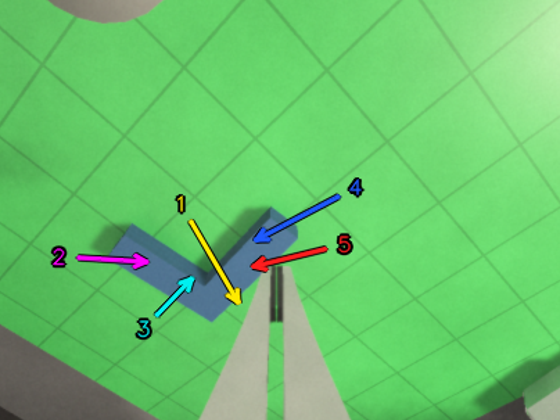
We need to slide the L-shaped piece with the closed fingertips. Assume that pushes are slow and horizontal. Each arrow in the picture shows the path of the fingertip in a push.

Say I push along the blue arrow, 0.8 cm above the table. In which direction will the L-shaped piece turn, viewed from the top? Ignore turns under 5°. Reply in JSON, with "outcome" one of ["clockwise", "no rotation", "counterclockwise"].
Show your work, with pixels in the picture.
The push goes from [338, 196] to [256, 239].
In the picture, it goes mostly left.
The center of mass is at [207, 266].
The push's line passes through the center of mass.
Pushing left, through the center of mass, slides it with almost no turn.
Answer: {"outcome": "no rotation"}
